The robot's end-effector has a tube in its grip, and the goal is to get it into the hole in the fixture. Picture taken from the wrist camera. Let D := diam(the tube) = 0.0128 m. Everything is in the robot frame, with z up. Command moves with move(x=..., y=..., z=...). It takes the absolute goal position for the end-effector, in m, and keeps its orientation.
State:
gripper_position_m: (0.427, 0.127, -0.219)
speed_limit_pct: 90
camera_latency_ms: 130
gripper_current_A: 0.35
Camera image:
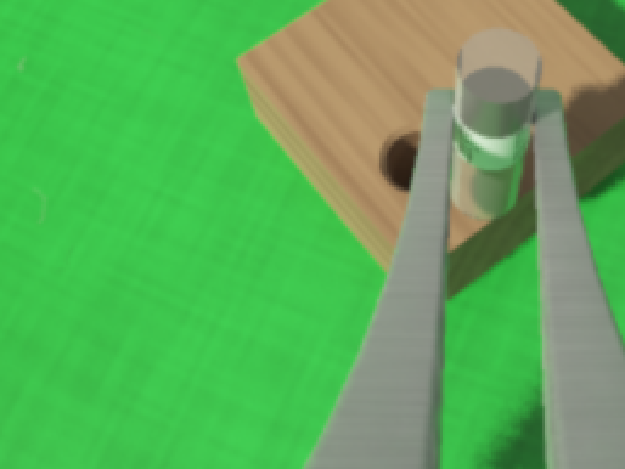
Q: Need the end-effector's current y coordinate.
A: 0.127 m

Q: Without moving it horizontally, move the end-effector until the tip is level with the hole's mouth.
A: move(x=0.427, y=0.127, z=-0.223)
